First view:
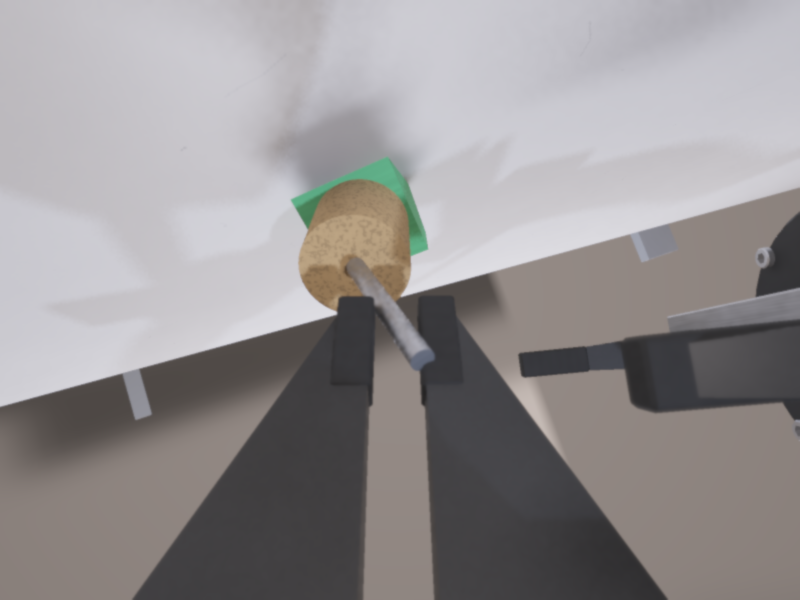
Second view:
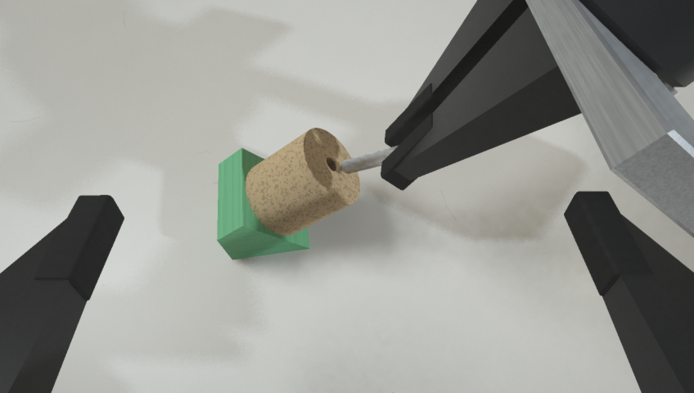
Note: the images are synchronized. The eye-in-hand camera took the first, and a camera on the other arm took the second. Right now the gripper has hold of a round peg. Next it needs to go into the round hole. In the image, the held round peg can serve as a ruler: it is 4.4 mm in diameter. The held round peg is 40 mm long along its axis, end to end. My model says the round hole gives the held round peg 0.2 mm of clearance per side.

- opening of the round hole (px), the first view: x=354, y=271
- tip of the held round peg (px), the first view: x=352, y=261
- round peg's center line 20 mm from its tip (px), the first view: x=381, y=302
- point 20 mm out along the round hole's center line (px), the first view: x=347, y=317
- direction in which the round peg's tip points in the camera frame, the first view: [-0.37, -0.48, 0.80]
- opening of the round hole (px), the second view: x=332, y=163
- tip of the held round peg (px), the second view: x=341, y=168
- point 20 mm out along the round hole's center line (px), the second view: x=383, y=133
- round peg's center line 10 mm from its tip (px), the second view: x=363, y=162
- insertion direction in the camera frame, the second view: [-0.77, 0.40, 0.50]
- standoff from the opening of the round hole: 1.2 mm
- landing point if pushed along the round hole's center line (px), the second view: x=338, y=170
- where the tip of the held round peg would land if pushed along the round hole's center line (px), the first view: x=352, y=259

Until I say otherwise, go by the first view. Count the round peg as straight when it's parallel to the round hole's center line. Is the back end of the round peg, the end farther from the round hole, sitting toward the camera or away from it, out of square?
Toward the camera

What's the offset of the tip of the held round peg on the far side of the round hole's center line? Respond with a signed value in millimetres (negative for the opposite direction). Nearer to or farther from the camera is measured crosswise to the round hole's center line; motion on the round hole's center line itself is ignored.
-3.1

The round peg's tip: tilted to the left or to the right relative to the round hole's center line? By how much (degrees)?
20.8° left

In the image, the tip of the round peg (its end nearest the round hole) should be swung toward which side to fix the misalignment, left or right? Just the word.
right

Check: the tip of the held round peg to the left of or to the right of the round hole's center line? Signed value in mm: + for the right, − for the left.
-0.8

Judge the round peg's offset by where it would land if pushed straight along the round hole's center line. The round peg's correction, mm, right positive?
0.8 mm
